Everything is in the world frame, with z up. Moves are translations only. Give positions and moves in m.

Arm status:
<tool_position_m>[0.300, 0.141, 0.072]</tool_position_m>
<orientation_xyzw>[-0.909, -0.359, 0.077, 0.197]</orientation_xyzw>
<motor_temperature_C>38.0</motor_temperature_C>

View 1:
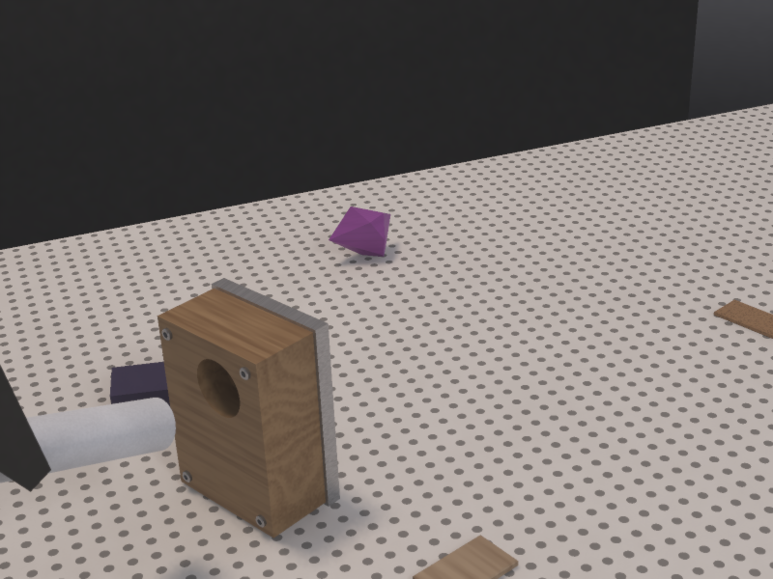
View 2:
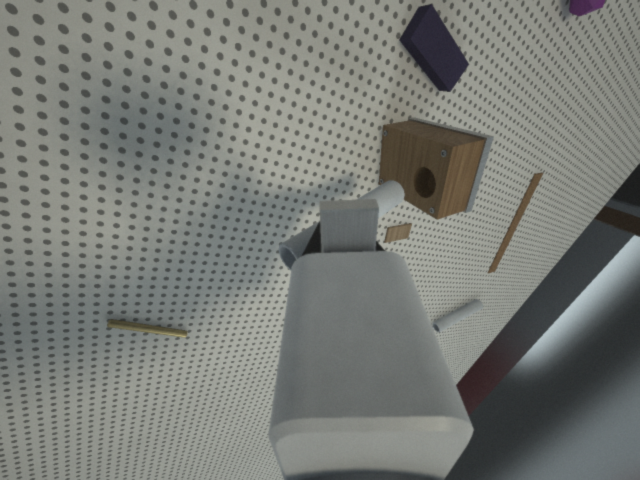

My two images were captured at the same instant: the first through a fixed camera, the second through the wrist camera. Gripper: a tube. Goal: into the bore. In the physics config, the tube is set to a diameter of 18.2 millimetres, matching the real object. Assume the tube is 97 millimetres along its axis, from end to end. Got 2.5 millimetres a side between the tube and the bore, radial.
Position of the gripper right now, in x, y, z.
[0.300, 0.141, 0.072]
